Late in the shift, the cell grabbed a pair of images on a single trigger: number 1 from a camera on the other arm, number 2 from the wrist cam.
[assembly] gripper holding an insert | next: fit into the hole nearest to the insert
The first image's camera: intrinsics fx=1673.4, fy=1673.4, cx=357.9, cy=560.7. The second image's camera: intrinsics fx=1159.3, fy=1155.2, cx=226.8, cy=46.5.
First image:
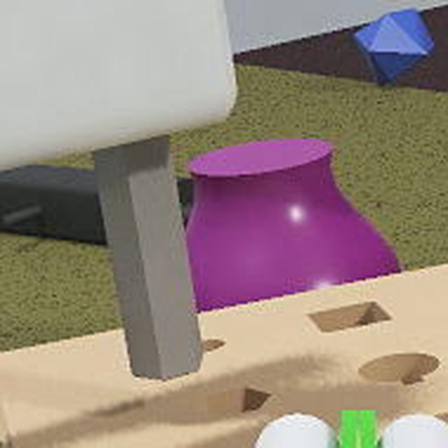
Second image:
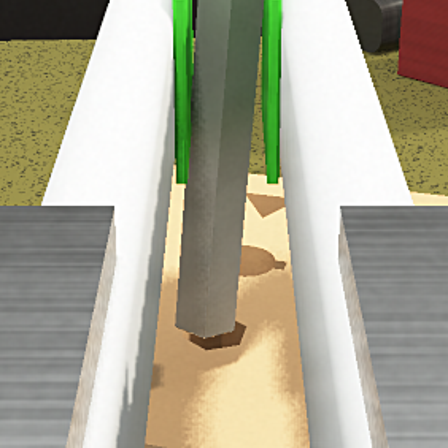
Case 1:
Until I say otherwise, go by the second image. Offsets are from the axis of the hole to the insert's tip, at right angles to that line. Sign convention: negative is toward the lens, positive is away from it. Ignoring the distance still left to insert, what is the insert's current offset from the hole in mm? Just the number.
-6.2
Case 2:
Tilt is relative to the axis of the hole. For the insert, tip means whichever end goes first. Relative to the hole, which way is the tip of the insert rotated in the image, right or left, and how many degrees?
Left, 3 degrees
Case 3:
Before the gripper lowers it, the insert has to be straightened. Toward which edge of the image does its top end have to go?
Left
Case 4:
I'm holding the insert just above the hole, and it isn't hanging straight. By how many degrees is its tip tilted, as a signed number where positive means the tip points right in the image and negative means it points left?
-3°
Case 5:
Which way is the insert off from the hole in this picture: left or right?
left
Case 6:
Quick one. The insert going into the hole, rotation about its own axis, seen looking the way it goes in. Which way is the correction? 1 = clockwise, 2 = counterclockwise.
1
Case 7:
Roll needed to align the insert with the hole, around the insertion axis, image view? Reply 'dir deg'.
cw 13
